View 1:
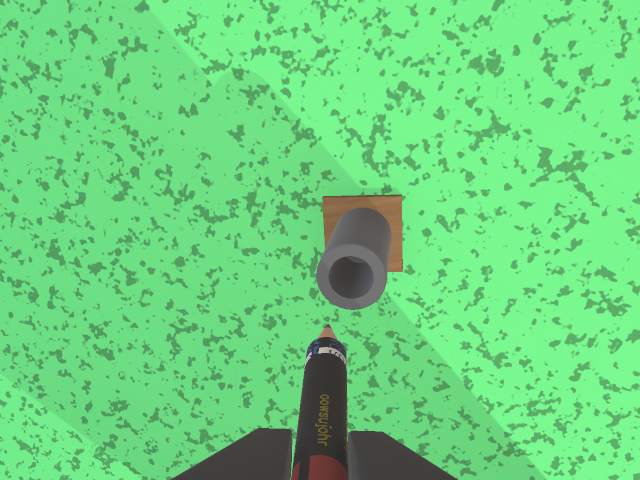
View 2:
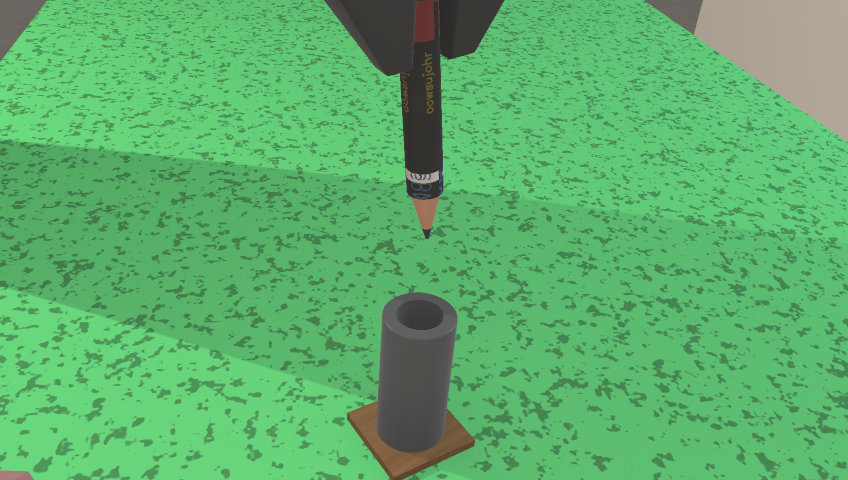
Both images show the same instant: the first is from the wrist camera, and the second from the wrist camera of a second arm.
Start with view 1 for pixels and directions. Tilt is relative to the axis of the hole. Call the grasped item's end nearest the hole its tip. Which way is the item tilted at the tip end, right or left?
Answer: Left
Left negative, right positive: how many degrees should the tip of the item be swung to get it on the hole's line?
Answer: 7°
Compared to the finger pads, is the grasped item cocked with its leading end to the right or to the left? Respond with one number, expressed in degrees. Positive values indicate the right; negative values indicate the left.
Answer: 2
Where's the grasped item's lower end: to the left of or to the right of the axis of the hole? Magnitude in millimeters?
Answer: 2.7 mm left
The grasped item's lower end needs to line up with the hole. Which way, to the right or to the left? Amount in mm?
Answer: 2.7 mm right
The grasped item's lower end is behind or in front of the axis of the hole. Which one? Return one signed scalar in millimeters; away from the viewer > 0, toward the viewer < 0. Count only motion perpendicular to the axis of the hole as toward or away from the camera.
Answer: 8.1
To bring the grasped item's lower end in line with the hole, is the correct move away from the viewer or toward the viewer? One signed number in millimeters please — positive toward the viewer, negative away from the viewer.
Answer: 8.1
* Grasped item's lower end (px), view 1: (328, 325)
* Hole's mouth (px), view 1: (351, 277)
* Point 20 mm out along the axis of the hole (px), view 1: (344, 300)
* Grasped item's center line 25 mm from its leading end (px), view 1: (325, 367)
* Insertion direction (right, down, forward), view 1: [0.15, -0.29, 0.94]
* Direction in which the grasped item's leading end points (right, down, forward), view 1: [0.04, -0.32, 0.95]
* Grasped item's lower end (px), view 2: (427, 238)
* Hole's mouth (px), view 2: (420, 314)
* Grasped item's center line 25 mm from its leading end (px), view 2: (424, 170)
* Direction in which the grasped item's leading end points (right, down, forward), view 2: [0.04, 0.82, 0.57]
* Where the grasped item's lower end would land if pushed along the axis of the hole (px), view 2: (421, 298)
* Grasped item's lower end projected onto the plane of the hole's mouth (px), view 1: (337, 295)
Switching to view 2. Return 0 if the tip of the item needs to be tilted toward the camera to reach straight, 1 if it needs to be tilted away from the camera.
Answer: 0
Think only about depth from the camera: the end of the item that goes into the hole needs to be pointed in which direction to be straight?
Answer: Toward the camera
